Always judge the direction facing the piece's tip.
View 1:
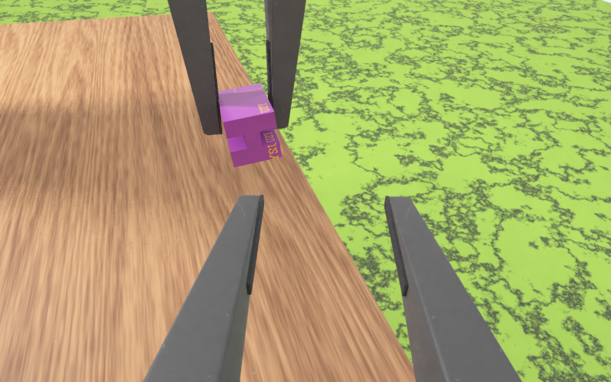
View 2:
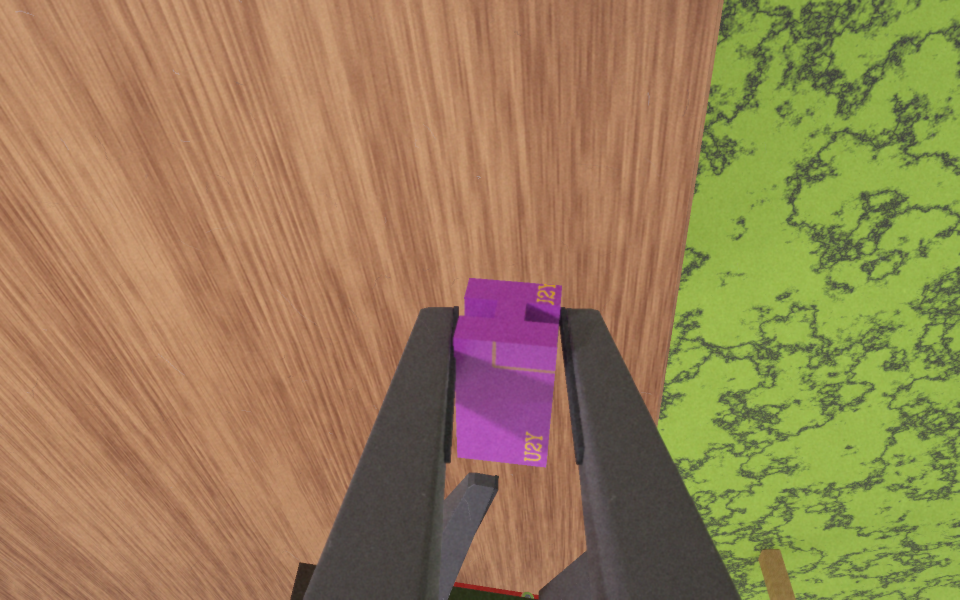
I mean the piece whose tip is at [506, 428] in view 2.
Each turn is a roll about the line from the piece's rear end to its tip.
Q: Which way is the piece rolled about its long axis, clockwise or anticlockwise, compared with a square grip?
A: anticlockwise
